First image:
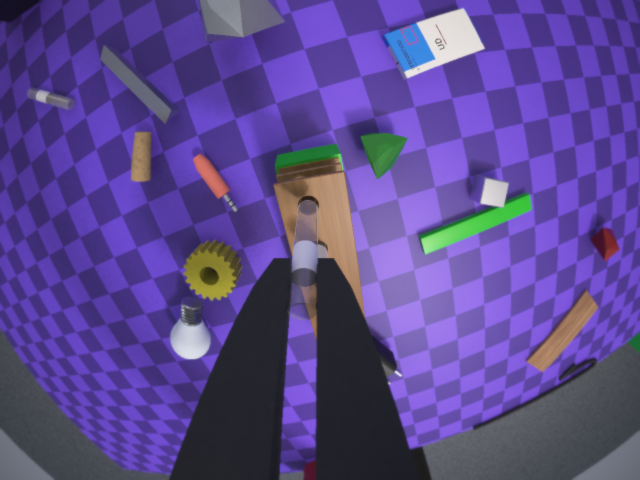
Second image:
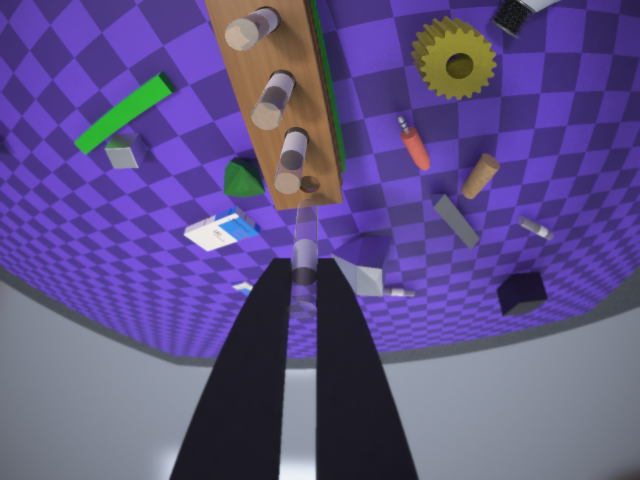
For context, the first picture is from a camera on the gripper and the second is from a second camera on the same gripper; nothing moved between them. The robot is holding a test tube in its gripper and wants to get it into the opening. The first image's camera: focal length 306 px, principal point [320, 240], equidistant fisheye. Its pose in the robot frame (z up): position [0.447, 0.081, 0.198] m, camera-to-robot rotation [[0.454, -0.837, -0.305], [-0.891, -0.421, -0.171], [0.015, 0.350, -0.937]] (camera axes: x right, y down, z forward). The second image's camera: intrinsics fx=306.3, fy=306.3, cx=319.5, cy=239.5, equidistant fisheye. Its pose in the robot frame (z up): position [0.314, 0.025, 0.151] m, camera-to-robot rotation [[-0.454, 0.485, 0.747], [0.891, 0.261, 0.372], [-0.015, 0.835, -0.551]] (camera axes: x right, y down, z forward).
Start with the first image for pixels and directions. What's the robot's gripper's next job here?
Swing the test tube's rear end 2 degrees to the right and 9 degrees nearer to the camera, pivoting on its tip. Shift the test tube 0.0038 m further from the camera. Then guide it straight in.
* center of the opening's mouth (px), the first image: [308, 205]
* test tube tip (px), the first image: [307, 207]
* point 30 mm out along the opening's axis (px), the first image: [309, 233]
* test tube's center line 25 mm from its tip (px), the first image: [306, 241]
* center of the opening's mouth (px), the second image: [309, 184]
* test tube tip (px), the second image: [307, 206]
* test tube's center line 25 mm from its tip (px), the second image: [305, 240]
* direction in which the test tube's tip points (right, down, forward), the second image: [0.00, -0.62, 0.78]
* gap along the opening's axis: 0.0117 m
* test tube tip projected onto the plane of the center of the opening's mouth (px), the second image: [309, 191]
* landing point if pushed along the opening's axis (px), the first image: [307, 198]
